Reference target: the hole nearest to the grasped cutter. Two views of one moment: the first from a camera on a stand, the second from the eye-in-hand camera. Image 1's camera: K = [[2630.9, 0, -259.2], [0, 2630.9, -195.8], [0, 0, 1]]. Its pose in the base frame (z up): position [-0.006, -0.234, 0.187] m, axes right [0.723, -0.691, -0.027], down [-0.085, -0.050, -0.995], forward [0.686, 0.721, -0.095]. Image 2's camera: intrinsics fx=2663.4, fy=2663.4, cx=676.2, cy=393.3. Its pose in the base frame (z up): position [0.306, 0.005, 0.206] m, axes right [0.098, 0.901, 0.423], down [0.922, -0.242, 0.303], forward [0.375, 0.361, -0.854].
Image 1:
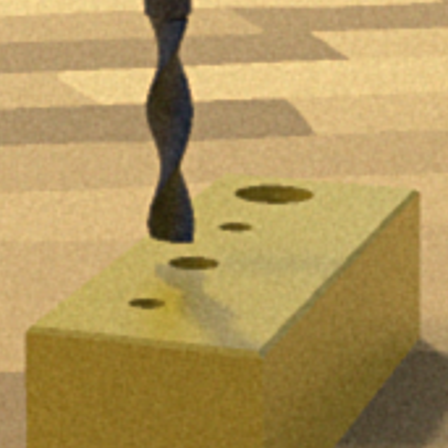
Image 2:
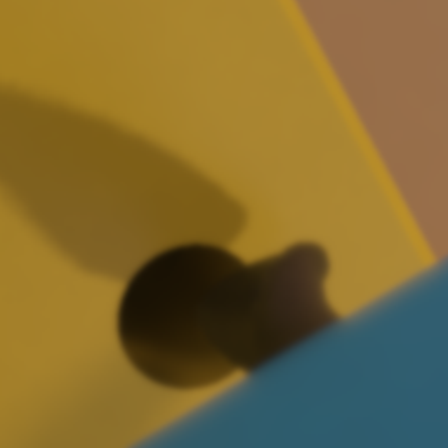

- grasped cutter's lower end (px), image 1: (171, 238)
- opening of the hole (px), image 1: (193, 263)
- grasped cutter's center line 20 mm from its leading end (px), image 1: (169, 128)
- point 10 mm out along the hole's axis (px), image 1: (193, 206)
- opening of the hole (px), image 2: (192, 317)
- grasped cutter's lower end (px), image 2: (263, 291)
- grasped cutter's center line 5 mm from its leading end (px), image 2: (282, 310)
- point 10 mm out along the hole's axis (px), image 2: (241, 368)
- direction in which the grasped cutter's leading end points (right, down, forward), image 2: [-0.36, -0.24, 0.90]
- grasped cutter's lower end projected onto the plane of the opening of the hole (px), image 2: (242, 272)
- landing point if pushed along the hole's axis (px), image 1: (171, 262)
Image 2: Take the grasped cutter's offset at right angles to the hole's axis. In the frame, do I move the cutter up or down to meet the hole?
down
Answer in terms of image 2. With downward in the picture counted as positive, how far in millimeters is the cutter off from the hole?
-2.3 mm
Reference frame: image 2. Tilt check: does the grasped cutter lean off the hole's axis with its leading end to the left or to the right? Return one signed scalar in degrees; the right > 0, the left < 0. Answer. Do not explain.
4
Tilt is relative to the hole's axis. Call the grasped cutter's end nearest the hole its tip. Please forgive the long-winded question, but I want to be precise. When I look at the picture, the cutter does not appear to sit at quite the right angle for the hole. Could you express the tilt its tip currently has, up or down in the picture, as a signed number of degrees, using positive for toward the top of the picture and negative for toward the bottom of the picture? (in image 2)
-4°
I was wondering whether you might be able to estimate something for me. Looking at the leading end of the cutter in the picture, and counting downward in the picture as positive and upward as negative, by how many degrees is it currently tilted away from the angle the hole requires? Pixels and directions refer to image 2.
+4°
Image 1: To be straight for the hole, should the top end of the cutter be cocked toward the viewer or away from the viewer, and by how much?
Away from the viewer, 6°
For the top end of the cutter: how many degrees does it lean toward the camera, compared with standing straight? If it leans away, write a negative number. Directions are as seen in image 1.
+6°
